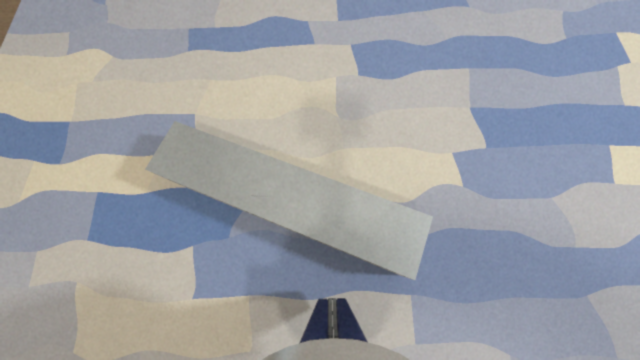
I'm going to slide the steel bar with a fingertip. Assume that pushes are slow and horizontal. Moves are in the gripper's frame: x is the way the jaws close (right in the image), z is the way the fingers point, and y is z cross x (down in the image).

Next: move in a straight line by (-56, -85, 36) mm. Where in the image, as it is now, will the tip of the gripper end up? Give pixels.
(241, 151)

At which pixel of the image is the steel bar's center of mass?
(285, 196)

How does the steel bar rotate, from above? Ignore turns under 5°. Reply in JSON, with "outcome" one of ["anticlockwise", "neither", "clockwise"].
{"outcome": "clockwise"}
